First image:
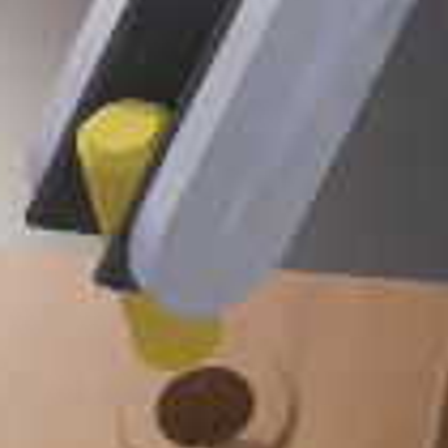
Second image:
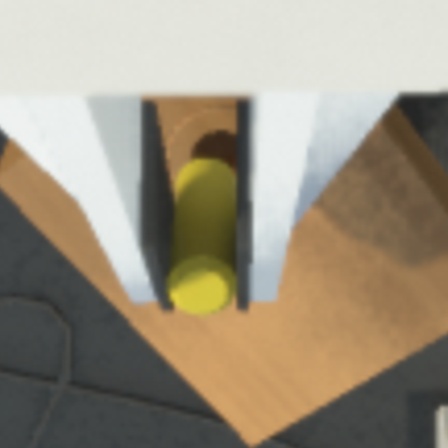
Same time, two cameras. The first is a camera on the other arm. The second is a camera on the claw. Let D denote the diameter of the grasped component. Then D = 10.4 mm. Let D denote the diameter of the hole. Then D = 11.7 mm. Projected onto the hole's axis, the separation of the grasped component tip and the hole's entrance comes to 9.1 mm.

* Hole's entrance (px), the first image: (205, 406)
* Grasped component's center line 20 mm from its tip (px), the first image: (149, 223)
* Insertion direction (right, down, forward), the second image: [0.00, -0.50, 0.87]
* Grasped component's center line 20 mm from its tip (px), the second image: (204, 239)
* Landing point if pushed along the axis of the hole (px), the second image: (207, 157)
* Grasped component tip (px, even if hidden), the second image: (206, 180)
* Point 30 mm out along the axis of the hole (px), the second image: (220, 244)
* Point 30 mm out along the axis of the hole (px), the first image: (160, 231)
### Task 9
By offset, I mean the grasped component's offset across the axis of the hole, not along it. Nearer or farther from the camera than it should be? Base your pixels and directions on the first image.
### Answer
farther
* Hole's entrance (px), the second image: (221, 159)
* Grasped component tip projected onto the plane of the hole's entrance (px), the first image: (193, 392)
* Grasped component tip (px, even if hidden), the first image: (180, 342)
